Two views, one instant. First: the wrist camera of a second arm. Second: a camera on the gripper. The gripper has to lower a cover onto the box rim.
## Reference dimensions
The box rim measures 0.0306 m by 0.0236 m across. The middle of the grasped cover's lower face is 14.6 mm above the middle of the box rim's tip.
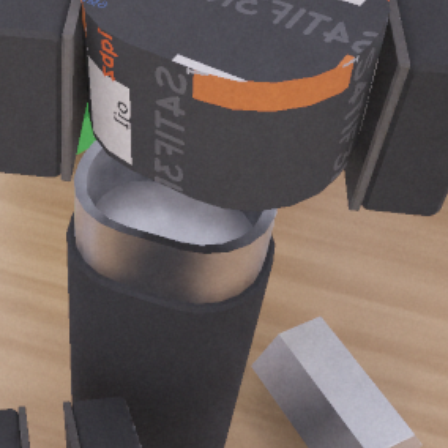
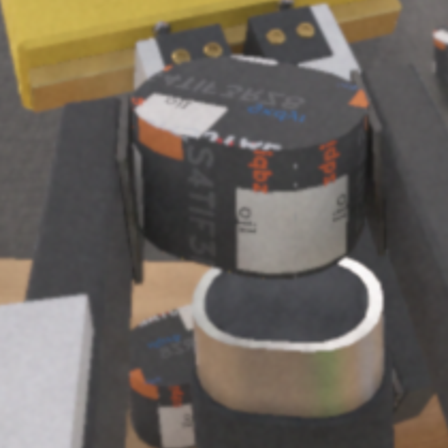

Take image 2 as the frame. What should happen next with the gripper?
Tilt the cover's tail end 3.2° left, pivoting on its lower end. Turn it 14.8° counterclockwise, as seen from its tail end. Move the cover 5.0 mm right and 0.9 mm towards the camera. Then slide it straight on.
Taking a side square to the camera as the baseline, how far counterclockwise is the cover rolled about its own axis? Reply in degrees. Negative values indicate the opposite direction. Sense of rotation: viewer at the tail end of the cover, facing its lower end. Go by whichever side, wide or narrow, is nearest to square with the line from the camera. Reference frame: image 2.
-24.4
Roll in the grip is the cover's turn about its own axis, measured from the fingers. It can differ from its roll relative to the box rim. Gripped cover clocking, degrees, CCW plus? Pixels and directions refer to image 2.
-28.7°
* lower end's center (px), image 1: (219, 120)
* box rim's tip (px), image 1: (175, 184)
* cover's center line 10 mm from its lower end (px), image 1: (224, 61)
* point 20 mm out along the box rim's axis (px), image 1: (187, 81)
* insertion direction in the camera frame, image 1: [0.03, 0.63, 0.77]
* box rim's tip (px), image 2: (286, 297)
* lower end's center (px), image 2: (250, 217)
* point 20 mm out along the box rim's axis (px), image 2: (279, 187)
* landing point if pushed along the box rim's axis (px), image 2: (255, 296)
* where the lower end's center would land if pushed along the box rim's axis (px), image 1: (208, 193)
